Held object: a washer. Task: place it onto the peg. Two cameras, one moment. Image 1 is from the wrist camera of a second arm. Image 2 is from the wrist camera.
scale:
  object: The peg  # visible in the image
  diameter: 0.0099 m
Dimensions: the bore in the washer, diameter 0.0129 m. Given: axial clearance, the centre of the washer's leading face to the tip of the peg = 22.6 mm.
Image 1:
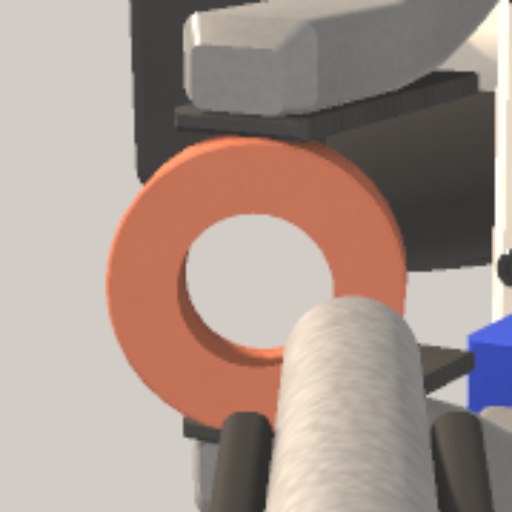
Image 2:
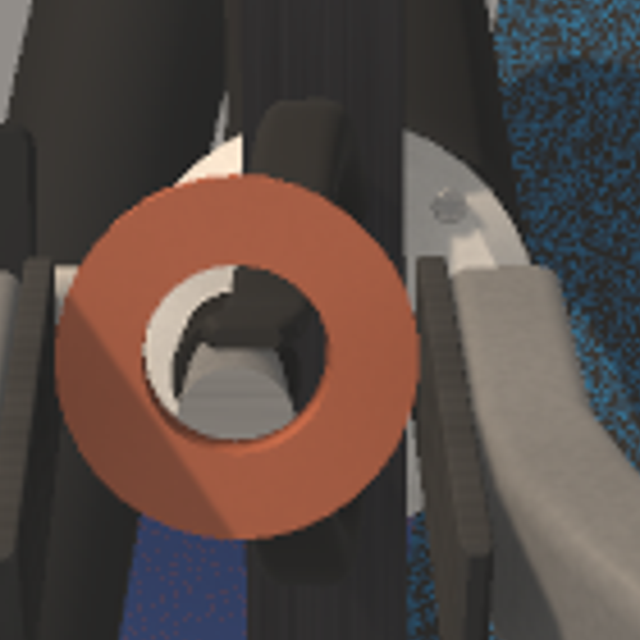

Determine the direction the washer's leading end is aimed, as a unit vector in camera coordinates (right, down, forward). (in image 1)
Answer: [-0.04, 0.29, -0.96]
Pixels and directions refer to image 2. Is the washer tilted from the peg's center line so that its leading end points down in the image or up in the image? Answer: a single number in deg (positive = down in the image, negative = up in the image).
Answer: -3
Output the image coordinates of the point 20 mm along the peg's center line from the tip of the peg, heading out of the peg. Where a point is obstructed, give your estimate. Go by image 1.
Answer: (351, 297)
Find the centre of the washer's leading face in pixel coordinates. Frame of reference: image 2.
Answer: (235, 349)
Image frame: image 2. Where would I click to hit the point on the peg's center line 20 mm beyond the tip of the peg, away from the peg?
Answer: (235, 457)
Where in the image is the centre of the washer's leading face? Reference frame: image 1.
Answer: (255, 291)
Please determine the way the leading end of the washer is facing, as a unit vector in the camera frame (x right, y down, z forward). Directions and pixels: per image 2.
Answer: [-0.01, -0.10, 0.99]
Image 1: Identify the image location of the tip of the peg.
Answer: (351, 362)
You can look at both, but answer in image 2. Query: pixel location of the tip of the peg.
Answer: (235, 427)
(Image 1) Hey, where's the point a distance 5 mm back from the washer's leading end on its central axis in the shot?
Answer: (260, 278)
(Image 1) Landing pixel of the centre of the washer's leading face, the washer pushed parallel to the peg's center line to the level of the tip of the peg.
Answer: (241, 364)
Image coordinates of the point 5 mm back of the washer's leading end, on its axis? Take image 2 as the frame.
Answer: (236, 358)
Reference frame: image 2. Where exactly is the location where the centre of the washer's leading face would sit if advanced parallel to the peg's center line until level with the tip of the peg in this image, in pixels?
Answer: (236, 330)
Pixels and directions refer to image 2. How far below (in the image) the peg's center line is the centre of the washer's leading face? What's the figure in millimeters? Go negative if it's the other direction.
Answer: -8.0
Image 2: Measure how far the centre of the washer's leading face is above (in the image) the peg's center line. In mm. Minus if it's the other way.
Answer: 8.0
